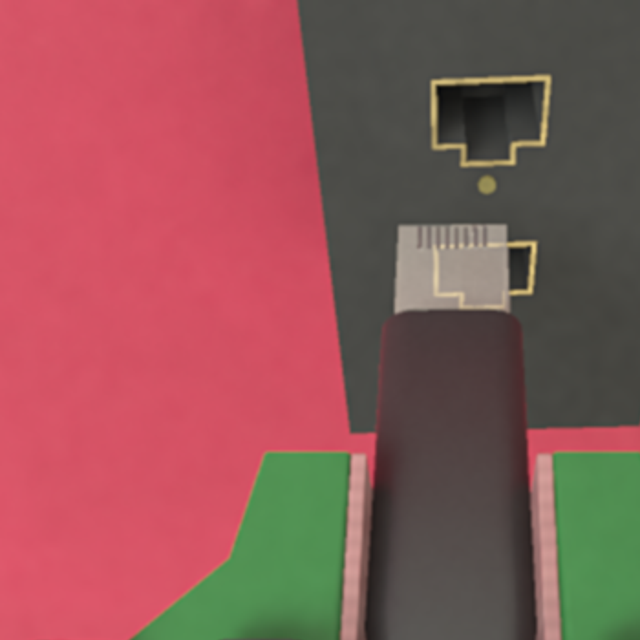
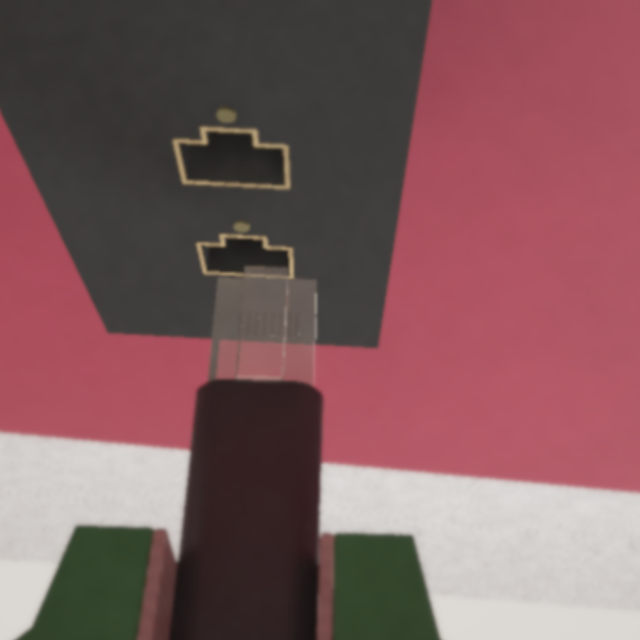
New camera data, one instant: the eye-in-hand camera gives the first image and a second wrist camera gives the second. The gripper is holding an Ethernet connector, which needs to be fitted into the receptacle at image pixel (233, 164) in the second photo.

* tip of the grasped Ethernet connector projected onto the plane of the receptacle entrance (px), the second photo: x=275, y=220
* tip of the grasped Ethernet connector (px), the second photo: x=268, y=293
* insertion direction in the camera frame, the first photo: [0.00, -0.79, 0.61]
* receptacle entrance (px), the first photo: x=483, y=269
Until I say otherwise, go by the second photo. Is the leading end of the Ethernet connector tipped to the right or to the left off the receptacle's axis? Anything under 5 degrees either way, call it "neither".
neither
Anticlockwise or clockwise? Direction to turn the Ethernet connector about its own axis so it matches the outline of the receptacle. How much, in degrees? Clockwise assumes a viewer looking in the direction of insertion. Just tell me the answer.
0 degrees
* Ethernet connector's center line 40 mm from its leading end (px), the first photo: x=450, y=552
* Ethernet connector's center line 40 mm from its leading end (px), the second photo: x=246, y=625
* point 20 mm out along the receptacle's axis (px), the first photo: x=492, y=376
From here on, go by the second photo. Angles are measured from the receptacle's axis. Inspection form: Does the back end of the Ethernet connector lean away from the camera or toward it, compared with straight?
The back end leans 6° toward the camera.
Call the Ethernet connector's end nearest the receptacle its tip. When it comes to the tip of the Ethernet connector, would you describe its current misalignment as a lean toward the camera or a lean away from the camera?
Away
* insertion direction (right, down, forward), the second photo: [0.06, -0.92, 0.39]
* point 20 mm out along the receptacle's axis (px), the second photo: x=214, y=318
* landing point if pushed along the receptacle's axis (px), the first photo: x=449, y=195
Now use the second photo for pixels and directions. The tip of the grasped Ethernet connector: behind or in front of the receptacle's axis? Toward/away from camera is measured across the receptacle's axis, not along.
behind
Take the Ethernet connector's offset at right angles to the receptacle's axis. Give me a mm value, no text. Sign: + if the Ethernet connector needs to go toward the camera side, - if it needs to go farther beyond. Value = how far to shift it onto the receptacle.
9.9
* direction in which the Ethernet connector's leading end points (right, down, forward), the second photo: [0.02, -0.88, 0.47]
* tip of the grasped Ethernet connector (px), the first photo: x=452, y=248
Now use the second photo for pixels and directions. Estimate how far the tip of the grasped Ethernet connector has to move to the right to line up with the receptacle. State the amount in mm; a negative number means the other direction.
-5.7
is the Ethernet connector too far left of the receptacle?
no
